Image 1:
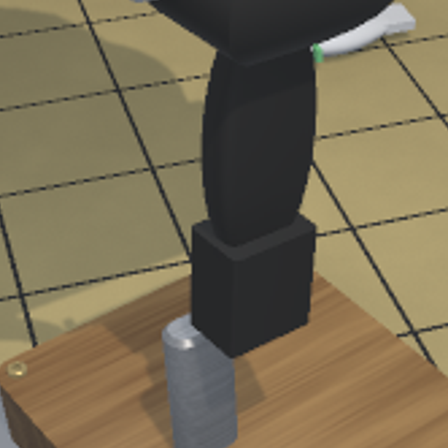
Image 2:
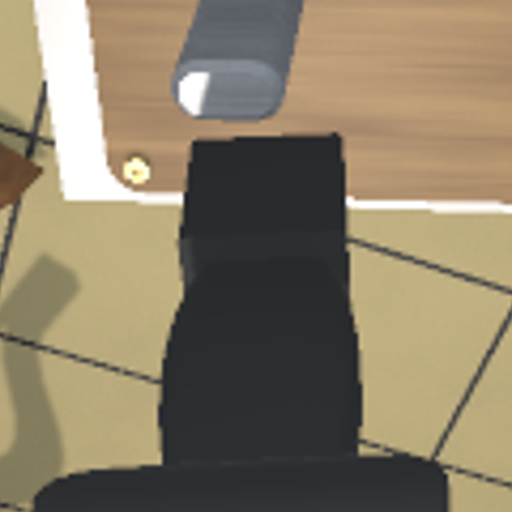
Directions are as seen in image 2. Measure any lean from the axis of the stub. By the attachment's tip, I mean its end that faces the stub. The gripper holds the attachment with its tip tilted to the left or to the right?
The tip is tilted to the left.
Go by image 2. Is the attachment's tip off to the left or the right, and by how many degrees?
The left, 5°
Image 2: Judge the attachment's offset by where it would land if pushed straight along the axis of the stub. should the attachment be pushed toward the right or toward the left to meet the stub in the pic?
toward the left
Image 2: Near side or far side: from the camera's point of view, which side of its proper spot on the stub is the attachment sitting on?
Far side
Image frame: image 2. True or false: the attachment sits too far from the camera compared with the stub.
True
